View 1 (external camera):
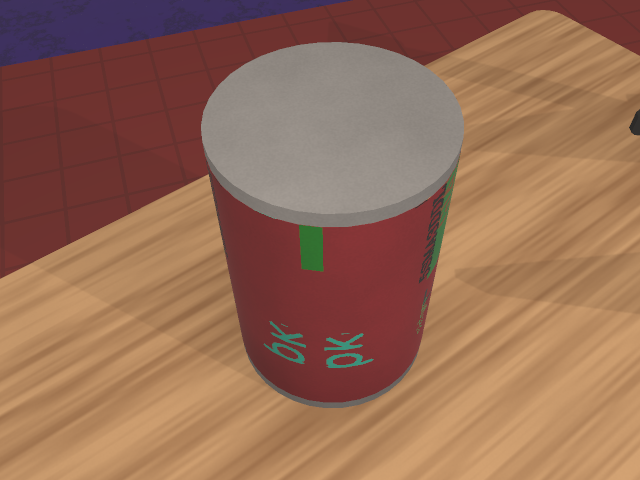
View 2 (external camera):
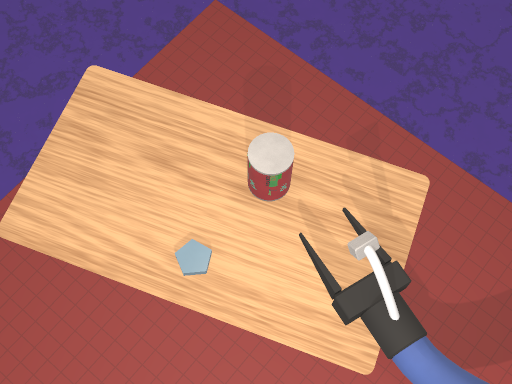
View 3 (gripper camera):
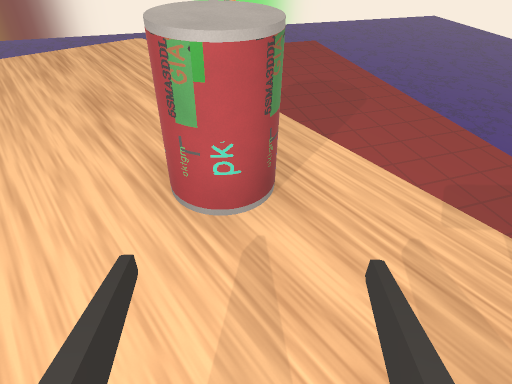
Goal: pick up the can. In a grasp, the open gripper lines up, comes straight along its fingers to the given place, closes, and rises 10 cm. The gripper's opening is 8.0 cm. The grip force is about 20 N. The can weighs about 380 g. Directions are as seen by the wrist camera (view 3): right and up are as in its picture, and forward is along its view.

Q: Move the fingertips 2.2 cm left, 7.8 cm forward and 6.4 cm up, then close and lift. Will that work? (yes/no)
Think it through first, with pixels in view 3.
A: Open fingertips: (144, 123) and (284, 126)
Their height above the table: 5.6 cm
Way in: clear.
The fingers overlap it by 1.5 cm from their tips.
They meet a corner or a slope.
That's too steep for friction to hold.
Answer: no
